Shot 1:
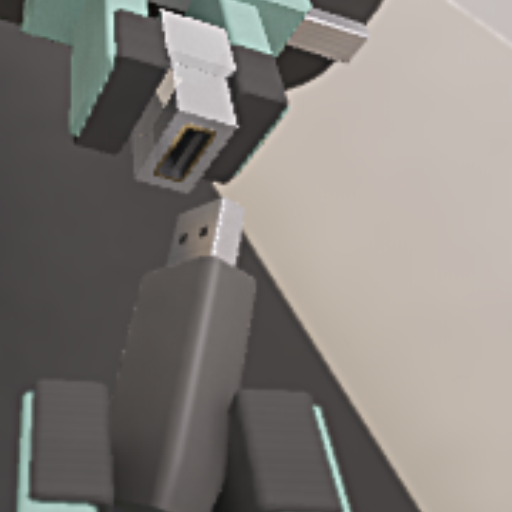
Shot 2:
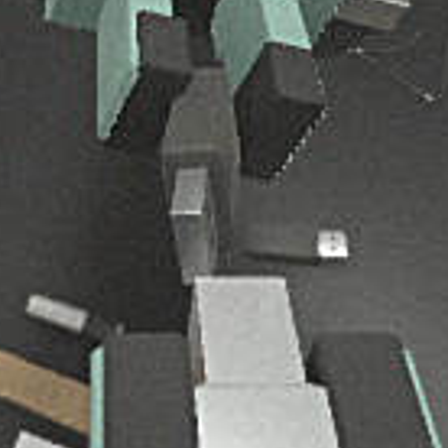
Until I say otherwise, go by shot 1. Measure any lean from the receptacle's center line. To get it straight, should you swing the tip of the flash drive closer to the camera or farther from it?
farther

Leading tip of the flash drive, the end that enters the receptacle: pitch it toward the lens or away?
Away

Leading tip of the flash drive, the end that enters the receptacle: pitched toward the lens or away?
Toward the lens

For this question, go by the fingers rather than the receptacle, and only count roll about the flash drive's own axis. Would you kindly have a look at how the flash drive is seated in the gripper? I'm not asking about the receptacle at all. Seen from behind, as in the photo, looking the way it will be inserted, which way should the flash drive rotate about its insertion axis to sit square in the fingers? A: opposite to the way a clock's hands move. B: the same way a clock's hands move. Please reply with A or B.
A

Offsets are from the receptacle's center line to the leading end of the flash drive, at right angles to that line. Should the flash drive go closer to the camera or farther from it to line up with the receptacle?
Closer

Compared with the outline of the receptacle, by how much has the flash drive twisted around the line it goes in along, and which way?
Clockwise, 13°.

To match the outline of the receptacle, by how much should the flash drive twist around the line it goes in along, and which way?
Anticlockwise, 13°.

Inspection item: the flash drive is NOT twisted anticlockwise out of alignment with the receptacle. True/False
True

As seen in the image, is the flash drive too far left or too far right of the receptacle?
Too far right

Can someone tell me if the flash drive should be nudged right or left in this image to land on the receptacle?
It should be nudged left.

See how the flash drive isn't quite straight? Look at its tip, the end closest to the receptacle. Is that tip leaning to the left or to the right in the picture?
Right
